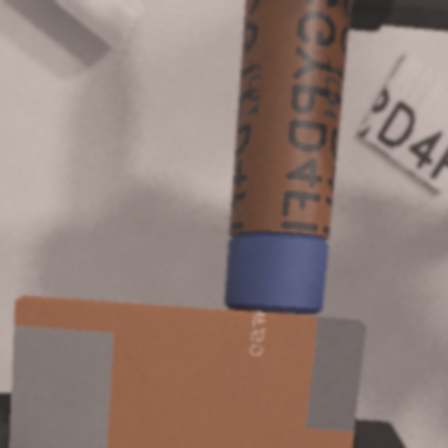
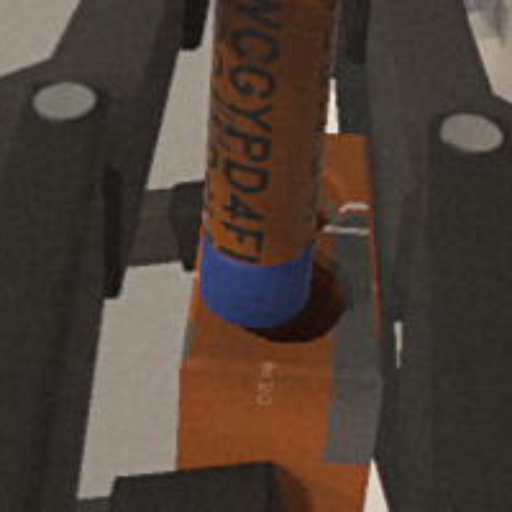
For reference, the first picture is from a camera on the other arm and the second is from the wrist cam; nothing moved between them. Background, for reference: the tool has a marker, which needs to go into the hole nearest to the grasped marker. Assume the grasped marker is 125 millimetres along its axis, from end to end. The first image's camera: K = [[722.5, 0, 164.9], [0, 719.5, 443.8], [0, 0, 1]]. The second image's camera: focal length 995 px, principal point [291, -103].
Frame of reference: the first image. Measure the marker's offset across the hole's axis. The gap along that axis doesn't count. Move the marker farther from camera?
Yes
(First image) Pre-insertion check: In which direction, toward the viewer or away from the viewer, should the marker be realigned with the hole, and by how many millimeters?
Away from the viewer, 5.1 mm
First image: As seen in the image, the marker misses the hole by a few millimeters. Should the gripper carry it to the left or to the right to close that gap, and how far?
To the left, 1.2 mm
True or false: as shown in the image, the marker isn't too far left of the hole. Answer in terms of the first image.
True
